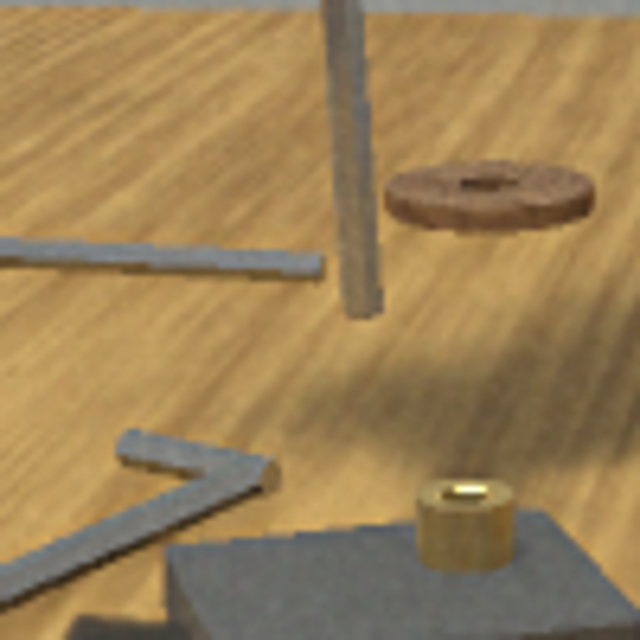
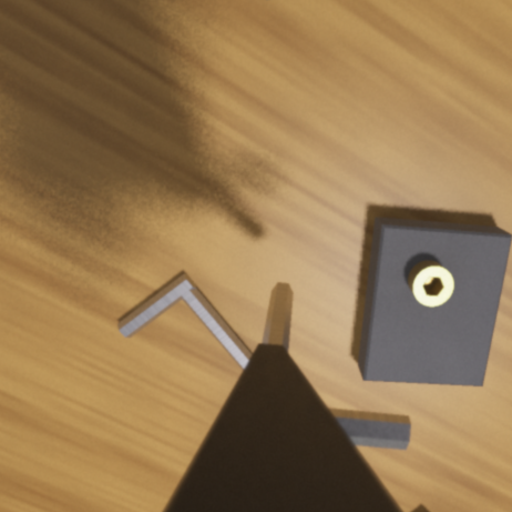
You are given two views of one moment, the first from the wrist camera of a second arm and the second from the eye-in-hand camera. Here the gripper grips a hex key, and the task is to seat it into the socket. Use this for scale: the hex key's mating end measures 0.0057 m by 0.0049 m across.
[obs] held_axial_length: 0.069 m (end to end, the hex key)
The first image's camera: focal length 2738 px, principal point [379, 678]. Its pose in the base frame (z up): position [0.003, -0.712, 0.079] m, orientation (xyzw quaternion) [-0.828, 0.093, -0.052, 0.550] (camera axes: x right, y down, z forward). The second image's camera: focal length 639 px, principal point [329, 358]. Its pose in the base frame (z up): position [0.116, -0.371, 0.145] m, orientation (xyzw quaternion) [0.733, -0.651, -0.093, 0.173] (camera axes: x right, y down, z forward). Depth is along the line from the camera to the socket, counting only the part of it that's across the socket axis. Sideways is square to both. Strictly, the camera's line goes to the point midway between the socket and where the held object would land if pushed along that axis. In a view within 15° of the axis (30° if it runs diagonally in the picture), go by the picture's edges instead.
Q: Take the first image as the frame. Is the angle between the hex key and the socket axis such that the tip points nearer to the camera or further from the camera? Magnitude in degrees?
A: nearer, 3°

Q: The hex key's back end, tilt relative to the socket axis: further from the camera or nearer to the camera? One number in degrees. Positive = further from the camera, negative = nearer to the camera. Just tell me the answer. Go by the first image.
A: 3

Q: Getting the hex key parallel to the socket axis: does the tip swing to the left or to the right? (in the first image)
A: left

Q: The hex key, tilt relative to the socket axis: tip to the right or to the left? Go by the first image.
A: right

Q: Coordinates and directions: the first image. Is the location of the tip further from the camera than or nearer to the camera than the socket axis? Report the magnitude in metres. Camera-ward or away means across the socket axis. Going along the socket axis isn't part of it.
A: further, 0.0403 m

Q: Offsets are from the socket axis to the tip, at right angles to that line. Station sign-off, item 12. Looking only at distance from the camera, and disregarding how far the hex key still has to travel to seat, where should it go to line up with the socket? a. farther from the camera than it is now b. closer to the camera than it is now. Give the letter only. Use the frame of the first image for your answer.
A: b

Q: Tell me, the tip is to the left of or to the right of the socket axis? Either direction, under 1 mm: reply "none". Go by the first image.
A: left

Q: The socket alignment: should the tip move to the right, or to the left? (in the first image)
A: right

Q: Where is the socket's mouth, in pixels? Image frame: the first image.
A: [465, 494]

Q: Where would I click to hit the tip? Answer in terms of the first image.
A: [363, 315]

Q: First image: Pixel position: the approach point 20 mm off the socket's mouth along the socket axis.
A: [464, 325]

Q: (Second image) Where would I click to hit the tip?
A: [282, 291]

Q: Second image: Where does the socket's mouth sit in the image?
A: [433, 286]

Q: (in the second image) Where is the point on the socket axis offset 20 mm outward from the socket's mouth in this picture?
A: [452, 308]

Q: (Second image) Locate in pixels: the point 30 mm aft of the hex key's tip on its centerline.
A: [276, 334]

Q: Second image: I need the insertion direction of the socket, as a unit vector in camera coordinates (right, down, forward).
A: [-0.09, -0.37, 0.92]

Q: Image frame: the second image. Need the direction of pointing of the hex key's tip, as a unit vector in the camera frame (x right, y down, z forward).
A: [-0.03, -0.41, 0.91]

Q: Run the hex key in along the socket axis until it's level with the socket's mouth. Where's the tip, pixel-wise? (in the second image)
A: [281, 280]

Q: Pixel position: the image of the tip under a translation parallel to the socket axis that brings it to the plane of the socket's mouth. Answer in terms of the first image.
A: [364, 393]
